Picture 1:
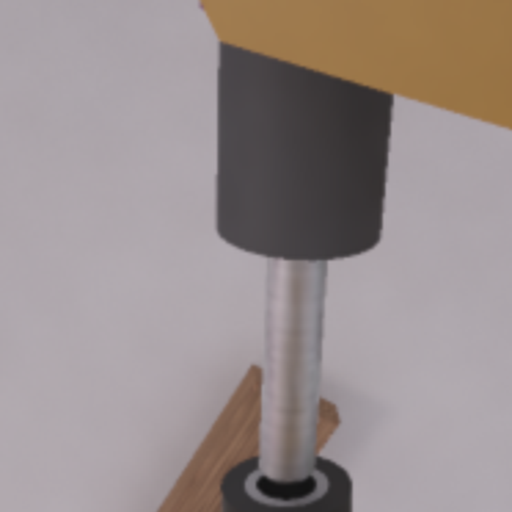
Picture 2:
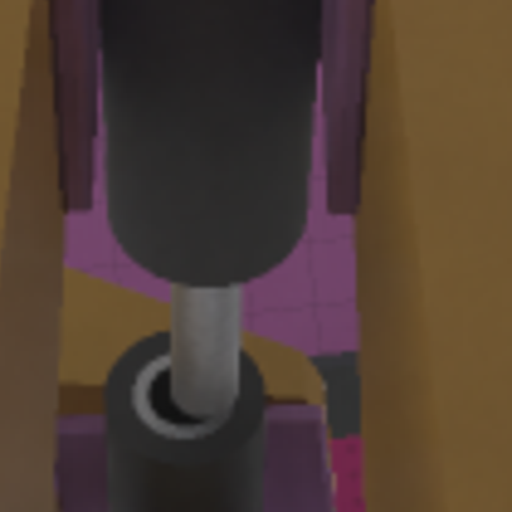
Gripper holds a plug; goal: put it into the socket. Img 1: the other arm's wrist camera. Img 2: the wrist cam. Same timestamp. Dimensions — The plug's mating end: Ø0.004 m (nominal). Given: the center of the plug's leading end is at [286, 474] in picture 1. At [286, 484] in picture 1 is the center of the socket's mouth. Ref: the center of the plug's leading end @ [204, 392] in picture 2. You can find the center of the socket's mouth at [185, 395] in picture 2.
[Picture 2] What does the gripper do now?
Swing the plug's back end 3.1° away from the camera, pivoting on its tip. Shift the plug 1.1 mm left. Then slide it straight in.
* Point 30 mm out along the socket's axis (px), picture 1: [281, 39]
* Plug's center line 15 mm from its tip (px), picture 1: [296, 275]
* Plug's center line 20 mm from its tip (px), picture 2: [207, 180]
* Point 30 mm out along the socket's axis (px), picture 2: [182, 33]
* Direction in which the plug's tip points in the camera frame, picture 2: [0.01, 0.72, 0.69]
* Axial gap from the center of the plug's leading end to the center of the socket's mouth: 0.2 mm
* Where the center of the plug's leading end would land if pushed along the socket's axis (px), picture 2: [204, 395]
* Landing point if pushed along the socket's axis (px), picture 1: [286, 476]
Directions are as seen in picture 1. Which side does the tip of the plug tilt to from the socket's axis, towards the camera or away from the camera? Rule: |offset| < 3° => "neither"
neither
